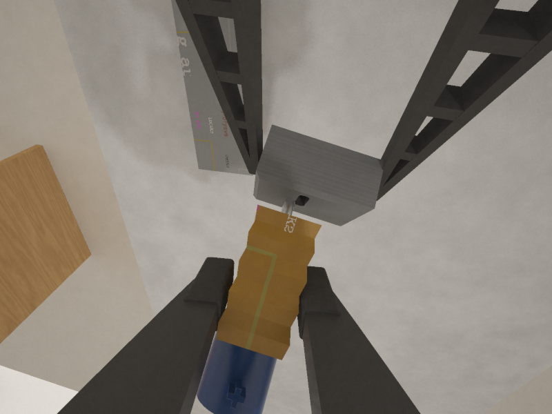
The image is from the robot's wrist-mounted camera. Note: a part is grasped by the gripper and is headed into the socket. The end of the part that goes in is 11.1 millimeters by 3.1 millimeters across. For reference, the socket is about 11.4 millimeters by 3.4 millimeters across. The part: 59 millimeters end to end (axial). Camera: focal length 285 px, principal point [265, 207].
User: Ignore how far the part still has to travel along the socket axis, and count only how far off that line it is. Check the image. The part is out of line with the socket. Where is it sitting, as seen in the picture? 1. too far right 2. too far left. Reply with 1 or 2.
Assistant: 2
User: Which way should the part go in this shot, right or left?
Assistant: It should go right.
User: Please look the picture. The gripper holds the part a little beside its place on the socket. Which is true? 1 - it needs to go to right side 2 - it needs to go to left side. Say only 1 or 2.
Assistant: 1
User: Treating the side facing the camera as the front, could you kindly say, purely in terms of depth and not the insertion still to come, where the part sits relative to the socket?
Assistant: Behind it
